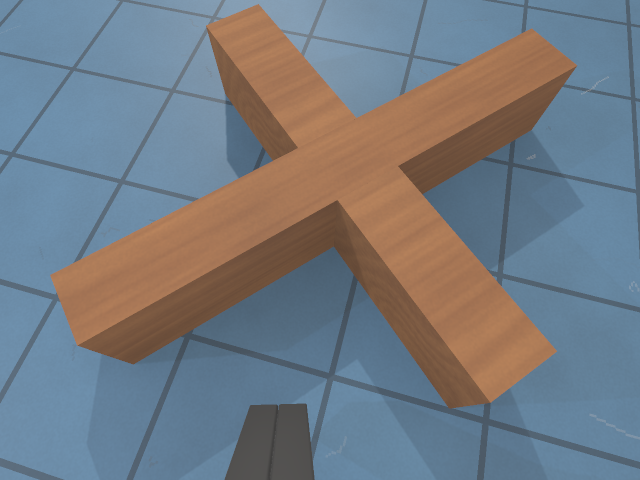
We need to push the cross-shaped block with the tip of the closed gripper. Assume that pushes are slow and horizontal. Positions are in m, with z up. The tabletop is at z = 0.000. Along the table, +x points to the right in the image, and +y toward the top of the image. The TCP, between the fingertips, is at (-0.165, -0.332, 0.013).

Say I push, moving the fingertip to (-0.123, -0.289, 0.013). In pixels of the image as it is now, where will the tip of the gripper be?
(428, 260)

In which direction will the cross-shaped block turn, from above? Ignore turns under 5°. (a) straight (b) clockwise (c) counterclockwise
c
